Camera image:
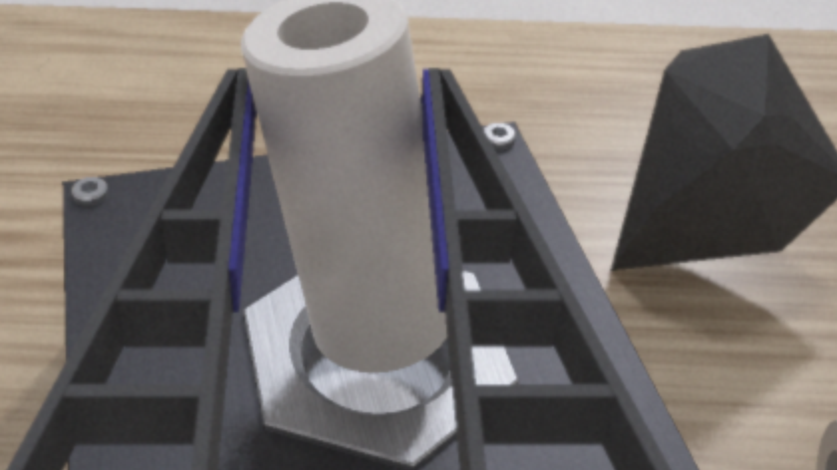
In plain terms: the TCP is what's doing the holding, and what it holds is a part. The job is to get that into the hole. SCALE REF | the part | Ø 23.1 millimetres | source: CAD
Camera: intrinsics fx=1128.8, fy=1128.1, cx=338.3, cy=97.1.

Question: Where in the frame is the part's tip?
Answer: (382, 319)

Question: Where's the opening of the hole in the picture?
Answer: (376, 342)

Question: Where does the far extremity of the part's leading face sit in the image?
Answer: (384, 271)

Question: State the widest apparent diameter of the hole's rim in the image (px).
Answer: 152 px

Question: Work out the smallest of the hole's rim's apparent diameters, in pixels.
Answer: 118 px

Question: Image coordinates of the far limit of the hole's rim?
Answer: (378, 286)

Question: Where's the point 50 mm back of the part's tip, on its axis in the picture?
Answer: (329, 60)

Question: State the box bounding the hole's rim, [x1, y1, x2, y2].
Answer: [300, 286, 452, 405]

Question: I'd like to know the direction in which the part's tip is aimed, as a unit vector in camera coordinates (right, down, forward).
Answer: [0.17, 0.83, 0.54]

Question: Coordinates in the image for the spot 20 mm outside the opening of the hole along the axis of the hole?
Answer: (379, 259)

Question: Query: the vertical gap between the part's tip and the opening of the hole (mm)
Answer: 8.8 mm

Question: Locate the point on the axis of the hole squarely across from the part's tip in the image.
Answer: (377, 307)

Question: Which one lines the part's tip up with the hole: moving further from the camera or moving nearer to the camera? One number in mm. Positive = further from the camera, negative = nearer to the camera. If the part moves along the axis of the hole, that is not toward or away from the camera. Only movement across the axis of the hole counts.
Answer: 2.6

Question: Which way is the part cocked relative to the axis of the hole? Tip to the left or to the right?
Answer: Right

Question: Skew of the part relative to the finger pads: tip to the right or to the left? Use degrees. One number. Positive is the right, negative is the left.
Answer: 10

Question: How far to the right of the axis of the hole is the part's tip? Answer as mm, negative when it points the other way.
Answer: 0.8

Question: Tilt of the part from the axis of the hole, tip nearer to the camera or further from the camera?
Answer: Nearer

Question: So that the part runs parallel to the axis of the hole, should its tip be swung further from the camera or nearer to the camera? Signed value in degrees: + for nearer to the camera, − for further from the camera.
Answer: -4

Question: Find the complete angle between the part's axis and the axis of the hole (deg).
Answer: 11°
